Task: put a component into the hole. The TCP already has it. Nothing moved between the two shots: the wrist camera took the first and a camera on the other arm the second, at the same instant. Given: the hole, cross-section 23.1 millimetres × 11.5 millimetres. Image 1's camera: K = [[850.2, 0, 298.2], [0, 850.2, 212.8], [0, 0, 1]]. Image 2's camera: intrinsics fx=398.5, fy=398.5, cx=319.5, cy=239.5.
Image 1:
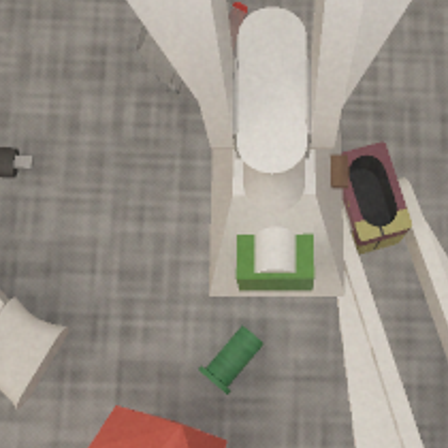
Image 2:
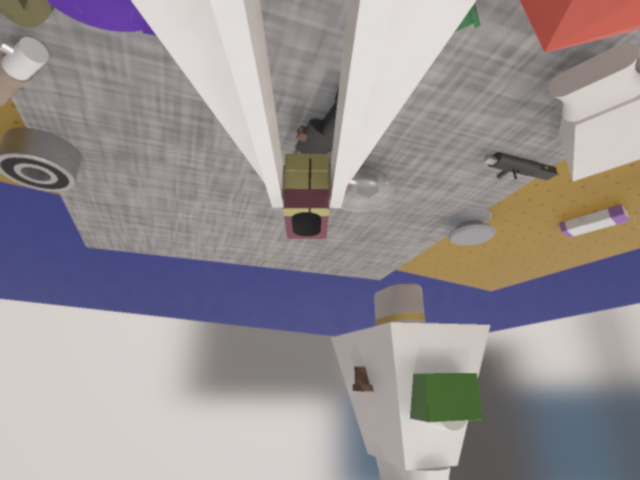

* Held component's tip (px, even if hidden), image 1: (277, 214)
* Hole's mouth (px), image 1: (372, 190)
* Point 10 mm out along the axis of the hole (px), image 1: (377, 181)
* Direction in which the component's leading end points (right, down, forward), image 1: [-0.01, 0.31, 0.95]
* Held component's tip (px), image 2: (396, 290)
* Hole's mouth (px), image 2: (306, 225)
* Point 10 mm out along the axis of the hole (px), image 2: (306, 248)
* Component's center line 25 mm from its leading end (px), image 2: (402, 363)
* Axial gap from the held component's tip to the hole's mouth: 28.0 mm
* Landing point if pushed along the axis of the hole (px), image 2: (391, 219)
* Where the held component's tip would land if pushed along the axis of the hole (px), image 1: (276, 237)

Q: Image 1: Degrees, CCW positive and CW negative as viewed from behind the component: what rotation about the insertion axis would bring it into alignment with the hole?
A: 16°

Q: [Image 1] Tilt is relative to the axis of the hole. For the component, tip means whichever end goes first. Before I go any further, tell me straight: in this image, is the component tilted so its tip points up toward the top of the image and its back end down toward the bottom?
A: No

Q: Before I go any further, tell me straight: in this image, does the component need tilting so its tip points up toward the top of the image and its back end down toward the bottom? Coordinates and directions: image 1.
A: Yes

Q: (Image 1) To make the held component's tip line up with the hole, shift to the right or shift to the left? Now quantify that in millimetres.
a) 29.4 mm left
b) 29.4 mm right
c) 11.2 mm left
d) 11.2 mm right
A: b

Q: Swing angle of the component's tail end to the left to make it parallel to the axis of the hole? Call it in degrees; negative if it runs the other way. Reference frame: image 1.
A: -2

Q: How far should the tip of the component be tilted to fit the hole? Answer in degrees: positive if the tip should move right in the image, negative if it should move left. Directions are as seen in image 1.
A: -2°

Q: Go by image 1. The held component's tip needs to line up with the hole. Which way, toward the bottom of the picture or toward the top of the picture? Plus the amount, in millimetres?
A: 14.8 mm up

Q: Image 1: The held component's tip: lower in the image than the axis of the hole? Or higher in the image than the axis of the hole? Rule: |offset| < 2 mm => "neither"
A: Lower
